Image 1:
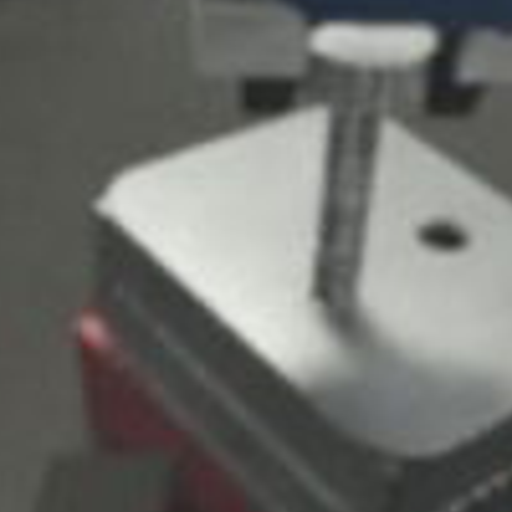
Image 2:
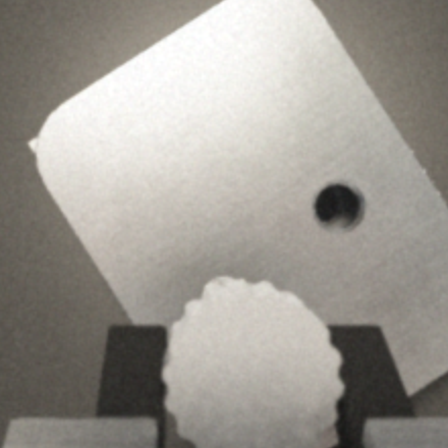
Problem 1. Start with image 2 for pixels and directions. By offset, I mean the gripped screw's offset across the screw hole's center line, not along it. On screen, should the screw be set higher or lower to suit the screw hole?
higher

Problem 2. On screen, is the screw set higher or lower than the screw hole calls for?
lower

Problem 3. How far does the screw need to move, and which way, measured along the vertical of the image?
24.7 mm toward the top

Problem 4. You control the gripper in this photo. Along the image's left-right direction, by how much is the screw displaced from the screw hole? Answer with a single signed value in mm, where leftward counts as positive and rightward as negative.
+31.5 mm
